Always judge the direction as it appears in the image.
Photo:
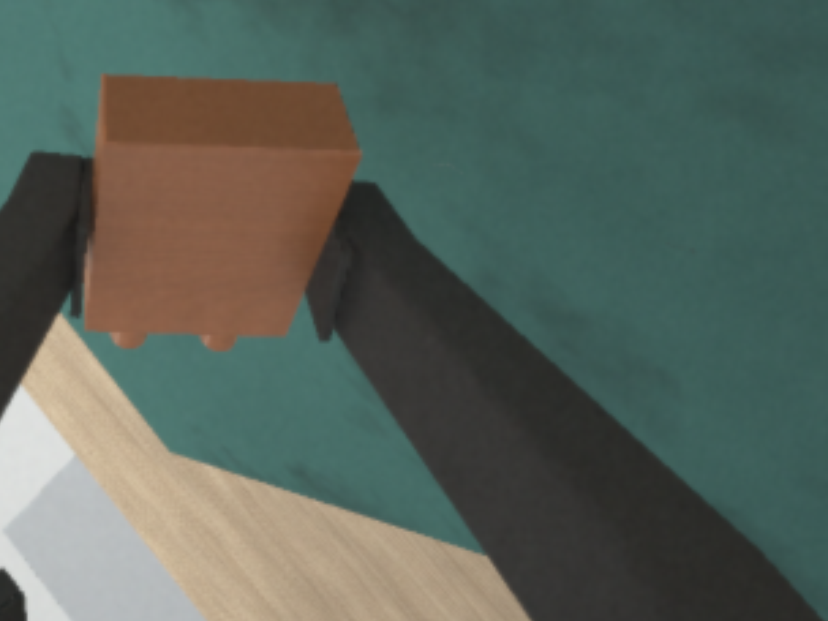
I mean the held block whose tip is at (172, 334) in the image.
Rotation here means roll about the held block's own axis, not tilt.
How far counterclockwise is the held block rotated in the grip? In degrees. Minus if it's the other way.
+4
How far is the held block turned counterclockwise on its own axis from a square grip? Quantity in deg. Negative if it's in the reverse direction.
+4
